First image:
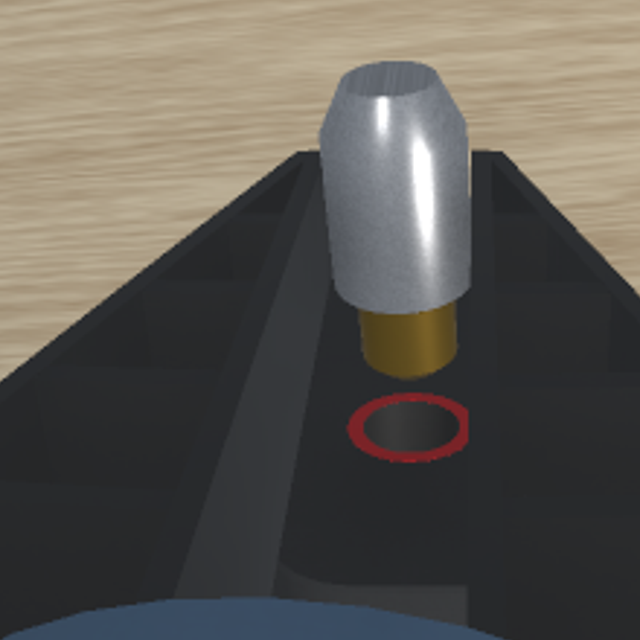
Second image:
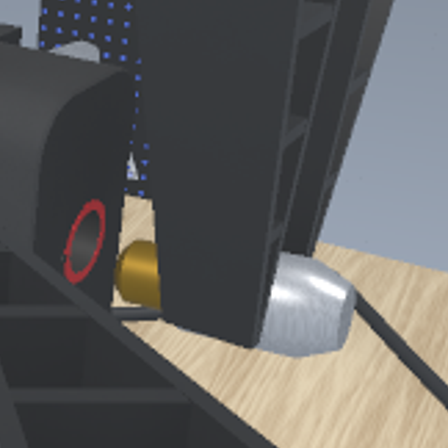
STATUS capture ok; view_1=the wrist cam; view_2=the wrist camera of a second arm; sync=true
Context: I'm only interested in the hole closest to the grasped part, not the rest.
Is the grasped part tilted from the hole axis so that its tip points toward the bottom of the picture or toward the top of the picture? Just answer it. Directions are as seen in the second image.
Down

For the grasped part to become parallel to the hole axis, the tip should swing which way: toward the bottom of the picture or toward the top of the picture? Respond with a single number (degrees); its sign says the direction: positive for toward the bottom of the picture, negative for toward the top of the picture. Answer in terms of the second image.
-5

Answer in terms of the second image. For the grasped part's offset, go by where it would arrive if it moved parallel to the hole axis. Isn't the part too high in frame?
No

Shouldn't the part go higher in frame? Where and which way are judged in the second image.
Yes

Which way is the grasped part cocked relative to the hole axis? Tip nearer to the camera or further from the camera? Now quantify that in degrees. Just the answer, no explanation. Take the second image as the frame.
0 degrees

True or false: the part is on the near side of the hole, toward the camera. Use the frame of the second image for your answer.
False

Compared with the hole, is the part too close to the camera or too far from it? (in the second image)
Too far
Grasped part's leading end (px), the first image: [411, 360]
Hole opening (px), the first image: [411, 426]
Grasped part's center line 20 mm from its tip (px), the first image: [401, 237]
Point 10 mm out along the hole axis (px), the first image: [409, 366]
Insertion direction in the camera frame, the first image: [0.00, 0.94, 0.35]
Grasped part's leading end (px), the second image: [123, 268]
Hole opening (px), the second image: [85, 241]
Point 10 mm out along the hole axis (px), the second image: [129, 255]
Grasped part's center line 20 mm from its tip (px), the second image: [220, 289]
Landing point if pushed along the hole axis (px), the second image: [83, 255]
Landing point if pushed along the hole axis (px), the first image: [412, 413]

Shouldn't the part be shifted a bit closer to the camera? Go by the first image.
Yes

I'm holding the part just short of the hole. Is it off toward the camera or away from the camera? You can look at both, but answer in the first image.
It's off away from the camera.
